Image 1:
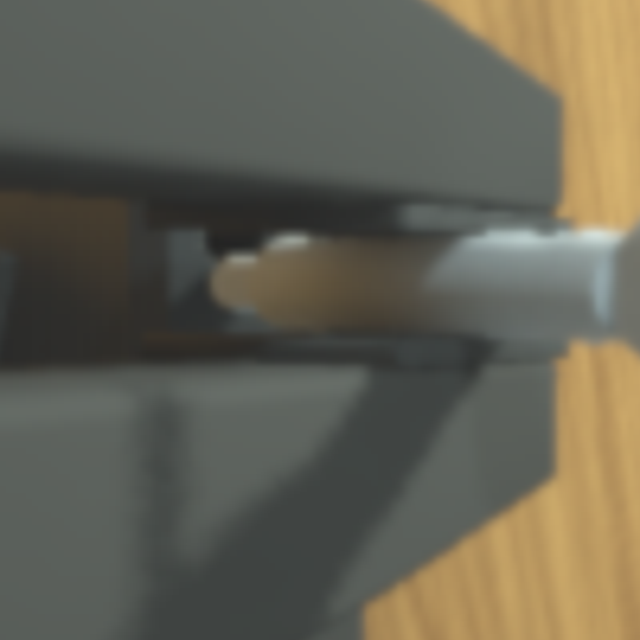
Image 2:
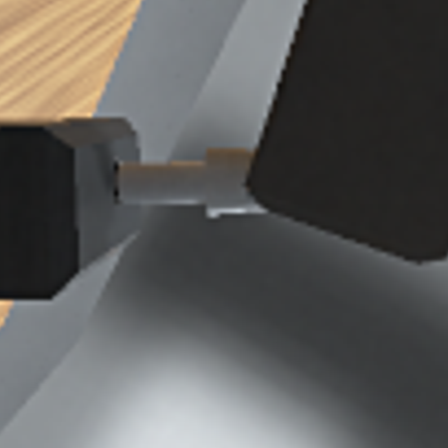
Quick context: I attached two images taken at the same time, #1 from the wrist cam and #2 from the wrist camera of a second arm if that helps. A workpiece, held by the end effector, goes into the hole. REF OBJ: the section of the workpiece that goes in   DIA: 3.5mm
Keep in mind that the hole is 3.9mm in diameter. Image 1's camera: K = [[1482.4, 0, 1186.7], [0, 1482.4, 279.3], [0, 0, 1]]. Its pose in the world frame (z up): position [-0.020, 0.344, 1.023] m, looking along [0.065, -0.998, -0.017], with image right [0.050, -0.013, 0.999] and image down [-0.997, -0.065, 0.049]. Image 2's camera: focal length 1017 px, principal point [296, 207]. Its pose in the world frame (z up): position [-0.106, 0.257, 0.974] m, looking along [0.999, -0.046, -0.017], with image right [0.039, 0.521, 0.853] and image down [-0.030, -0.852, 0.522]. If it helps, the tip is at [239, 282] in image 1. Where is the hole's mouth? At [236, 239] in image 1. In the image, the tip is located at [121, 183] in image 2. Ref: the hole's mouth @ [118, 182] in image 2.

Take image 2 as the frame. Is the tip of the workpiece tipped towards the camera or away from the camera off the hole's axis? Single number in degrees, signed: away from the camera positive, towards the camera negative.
0
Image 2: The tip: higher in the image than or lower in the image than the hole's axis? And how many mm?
lower, 0.1 mm
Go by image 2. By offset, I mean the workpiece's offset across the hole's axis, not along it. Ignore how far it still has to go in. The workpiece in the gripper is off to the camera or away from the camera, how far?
To the camera, 2.9 mm.
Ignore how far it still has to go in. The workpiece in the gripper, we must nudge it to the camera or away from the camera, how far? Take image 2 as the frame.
Away from the camera, 2.9 mm.
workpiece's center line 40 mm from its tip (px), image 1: [609, 288]
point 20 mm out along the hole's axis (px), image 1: [396, 236]
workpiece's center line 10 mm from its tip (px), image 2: [235, 180]
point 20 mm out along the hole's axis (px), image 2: [340, 177]
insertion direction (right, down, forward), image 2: [-1.00, 0.02, 0.04]
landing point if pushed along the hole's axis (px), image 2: [111, 183]
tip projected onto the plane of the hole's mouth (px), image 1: [233, 282]
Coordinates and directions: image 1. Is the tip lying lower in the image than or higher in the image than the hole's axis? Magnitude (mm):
lower, 2.9 mm
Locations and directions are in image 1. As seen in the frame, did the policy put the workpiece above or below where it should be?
Below
